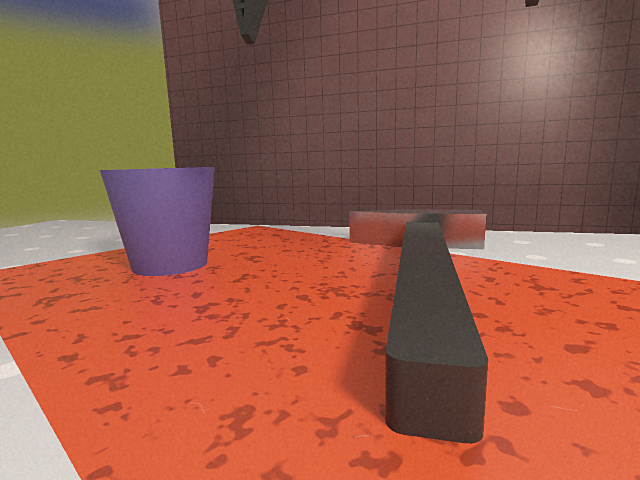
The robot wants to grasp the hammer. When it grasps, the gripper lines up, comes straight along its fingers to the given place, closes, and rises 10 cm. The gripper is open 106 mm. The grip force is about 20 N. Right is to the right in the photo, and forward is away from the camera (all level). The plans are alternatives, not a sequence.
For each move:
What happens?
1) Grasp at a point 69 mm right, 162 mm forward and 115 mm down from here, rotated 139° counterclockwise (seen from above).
It slips out of the fingers as they lift.
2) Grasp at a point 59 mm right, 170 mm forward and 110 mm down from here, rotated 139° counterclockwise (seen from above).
It slips out of the fingers as they lift.
